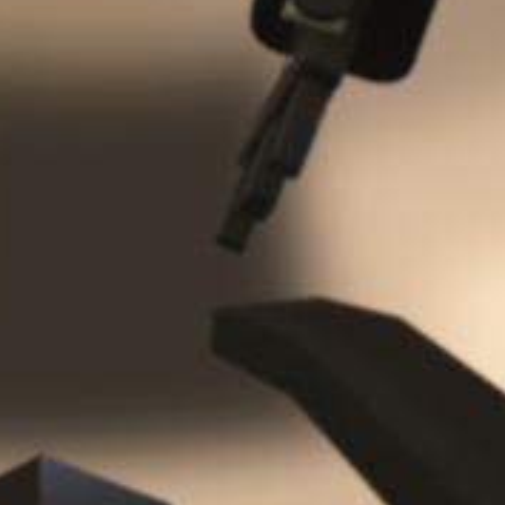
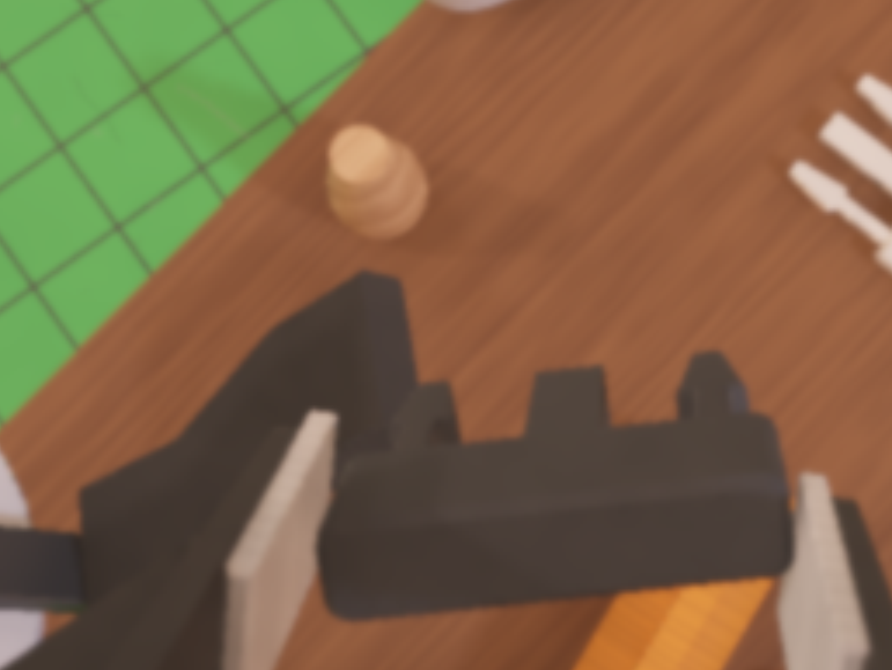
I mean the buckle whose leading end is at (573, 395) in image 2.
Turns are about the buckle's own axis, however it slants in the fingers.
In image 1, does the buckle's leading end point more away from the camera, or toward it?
toward

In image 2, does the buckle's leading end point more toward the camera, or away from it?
away

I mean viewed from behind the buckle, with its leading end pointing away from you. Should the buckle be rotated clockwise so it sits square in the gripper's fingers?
yes

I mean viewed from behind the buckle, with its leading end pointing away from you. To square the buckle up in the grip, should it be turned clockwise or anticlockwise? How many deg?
clockwise, 14°
